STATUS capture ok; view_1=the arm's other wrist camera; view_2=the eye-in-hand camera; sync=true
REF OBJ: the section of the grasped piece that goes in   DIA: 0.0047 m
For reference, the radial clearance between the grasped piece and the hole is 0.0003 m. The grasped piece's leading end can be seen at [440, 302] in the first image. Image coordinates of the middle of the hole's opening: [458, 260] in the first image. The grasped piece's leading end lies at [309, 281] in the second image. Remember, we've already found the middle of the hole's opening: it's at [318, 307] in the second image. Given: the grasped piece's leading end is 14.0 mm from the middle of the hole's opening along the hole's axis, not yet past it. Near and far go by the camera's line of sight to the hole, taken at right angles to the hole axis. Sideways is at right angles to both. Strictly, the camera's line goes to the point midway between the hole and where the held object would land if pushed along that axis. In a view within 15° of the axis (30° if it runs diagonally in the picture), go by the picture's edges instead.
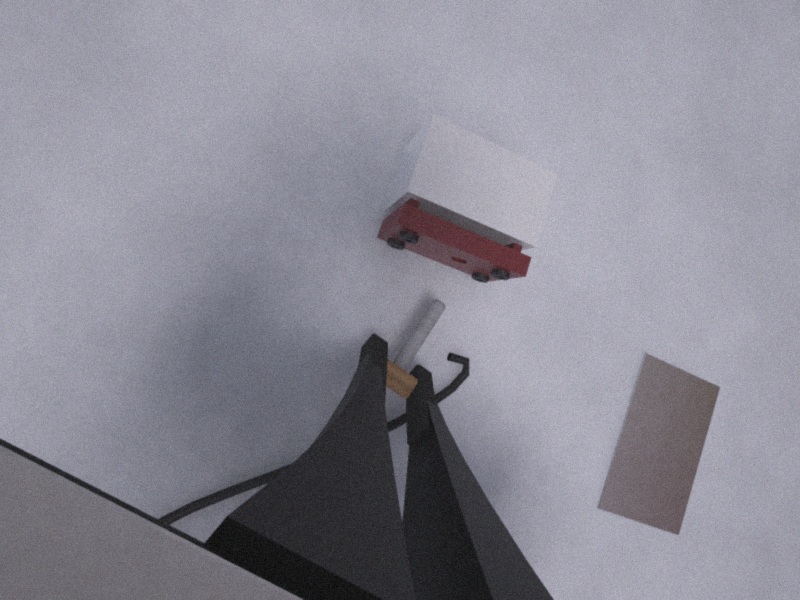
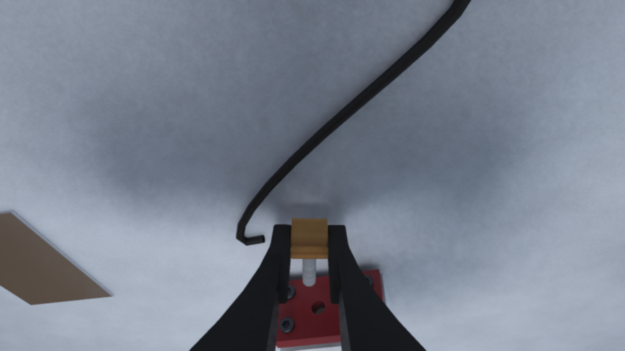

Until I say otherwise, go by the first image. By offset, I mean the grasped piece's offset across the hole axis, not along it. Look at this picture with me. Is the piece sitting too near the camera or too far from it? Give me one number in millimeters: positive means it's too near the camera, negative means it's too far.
-3.4 mm
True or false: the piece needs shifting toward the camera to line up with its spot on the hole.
True
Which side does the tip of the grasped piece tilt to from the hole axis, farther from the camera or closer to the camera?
Farther
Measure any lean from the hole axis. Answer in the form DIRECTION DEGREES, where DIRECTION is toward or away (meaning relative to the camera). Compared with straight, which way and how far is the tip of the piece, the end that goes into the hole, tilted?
away 6
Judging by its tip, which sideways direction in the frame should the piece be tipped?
Left
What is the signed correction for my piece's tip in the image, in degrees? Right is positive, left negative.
-15°
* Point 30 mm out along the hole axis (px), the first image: [429, 352]
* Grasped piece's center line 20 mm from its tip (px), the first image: [406, 355]
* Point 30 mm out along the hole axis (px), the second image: [295, 268]
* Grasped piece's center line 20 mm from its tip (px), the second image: [309, 251]
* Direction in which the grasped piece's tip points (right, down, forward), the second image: [-0.01, 0.67, 0.74]
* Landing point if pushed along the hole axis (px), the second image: [318, 298]
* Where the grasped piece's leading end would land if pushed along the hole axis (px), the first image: [453, 261]
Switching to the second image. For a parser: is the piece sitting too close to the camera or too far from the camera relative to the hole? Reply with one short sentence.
It is too far from the camera.
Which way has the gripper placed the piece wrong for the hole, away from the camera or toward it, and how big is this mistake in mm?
Away from the camera, 3.2 mm.
